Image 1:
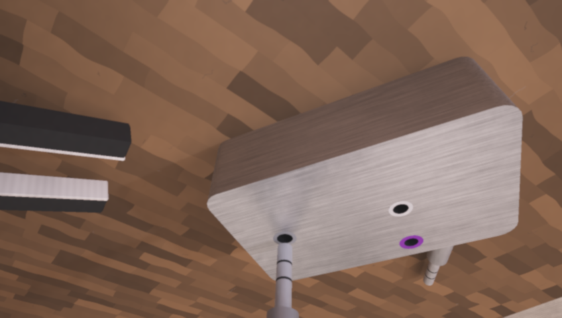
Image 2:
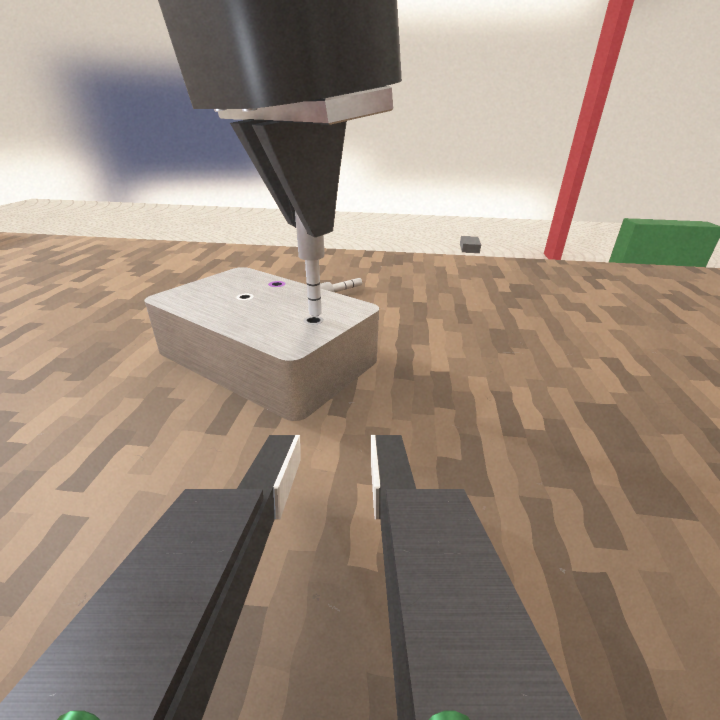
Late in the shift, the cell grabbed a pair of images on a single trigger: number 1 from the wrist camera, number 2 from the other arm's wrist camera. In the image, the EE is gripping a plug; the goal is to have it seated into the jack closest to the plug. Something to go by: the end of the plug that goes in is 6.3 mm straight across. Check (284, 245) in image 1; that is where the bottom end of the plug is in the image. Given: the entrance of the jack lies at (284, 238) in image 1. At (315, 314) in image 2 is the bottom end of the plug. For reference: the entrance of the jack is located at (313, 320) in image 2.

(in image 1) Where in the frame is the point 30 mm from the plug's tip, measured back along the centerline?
(282, 314)
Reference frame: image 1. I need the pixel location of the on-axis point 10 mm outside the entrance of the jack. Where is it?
(285, 258)
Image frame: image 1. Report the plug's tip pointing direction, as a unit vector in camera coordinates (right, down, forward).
[0.04, -0.64, 0.76]
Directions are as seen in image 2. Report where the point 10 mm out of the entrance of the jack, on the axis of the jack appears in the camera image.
(312, 301)
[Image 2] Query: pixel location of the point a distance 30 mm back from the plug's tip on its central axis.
(311, 255)
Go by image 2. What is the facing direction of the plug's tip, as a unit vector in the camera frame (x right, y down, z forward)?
[0.00, 0.83, 0.56]
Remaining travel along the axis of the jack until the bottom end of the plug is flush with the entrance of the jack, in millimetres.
3 mm
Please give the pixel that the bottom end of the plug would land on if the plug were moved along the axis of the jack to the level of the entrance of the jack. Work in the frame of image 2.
(315, 319)
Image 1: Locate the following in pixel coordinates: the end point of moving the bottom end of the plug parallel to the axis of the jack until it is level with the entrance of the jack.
(284, 240)
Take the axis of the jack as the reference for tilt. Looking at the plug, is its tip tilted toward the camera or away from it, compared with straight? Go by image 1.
away
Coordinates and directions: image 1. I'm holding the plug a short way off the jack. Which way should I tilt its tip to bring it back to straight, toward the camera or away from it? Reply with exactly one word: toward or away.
toward
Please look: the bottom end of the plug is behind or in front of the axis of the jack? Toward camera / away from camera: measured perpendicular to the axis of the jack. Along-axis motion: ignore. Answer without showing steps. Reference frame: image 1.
Behind
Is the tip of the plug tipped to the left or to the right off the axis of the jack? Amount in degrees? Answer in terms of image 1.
Right, 2.1°
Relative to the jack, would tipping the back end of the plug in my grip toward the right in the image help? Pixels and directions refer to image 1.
Yes
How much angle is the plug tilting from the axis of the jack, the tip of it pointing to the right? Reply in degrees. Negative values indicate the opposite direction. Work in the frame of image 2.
1.0
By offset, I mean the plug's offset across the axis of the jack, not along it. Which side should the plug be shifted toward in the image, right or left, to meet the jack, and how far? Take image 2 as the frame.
Left, 1 mm
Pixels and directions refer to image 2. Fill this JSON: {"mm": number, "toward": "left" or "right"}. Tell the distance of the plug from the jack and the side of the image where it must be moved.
{"mm": 1, "toward": "left"}
